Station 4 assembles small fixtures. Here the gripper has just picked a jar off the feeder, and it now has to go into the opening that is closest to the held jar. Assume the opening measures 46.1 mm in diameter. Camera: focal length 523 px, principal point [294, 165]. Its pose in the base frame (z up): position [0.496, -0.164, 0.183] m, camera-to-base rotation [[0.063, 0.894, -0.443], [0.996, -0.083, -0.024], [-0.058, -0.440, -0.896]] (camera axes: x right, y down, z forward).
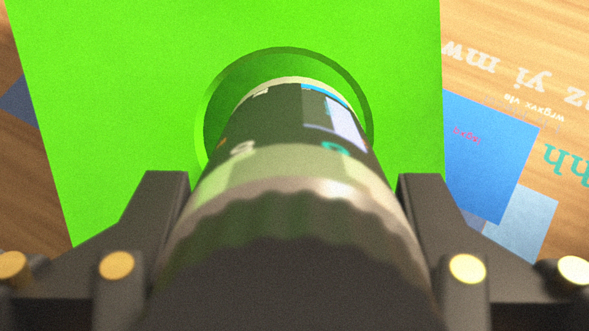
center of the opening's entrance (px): [284, 138]
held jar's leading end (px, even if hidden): [293, 142]
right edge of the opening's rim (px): [366, 137]
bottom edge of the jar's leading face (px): [293, 198]
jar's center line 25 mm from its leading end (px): [293, 174]
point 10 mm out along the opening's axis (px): [285, 147]
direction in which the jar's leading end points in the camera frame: [0.00, -0.32, 0.95]
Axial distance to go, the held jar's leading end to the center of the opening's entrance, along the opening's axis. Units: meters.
Unclear when looking along the axis: roughly 0.0000 to 0.0070 m. A side view would settle it.
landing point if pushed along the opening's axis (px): [293, 138]
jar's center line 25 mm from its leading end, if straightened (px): [297, 172]
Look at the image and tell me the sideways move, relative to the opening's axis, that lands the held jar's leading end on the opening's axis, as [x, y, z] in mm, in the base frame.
[-0.3, -2.3, 0.4]
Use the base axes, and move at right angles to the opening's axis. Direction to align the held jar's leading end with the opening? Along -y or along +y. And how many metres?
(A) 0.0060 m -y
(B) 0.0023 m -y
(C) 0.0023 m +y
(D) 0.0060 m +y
B
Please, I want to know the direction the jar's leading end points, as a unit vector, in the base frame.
[-0.71, 0.00, -0.71]
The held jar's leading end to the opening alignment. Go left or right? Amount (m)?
0.0024 m left
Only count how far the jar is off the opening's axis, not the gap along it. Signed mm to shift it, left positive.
2.4 mm
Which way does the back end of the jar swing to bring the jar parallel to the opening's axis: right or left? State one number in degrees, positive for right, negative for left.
2
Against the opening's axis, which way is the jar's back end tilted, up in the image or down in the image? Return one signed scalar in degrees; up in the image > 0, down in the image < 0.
-1
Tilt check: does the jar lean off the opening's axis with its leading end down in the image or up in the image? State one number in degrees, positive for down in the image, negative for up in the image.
-1
